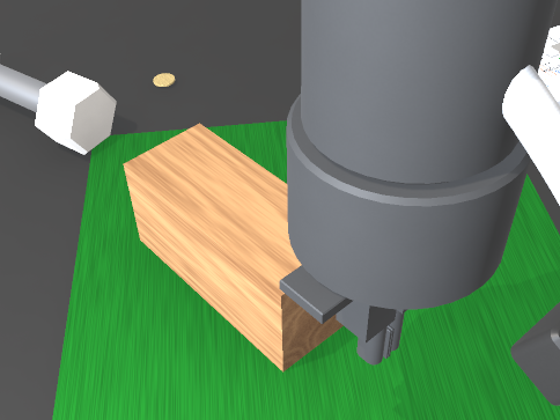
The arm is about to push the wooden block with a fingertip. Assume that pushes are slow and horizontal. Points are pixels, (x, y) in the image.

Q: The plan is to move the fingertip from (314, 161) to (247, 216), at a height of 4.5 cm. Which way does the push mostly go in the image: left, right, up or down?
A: left

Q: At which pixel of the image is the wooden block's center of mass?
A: (238, 238)

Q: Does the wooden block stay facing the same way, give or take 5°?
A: Yes.
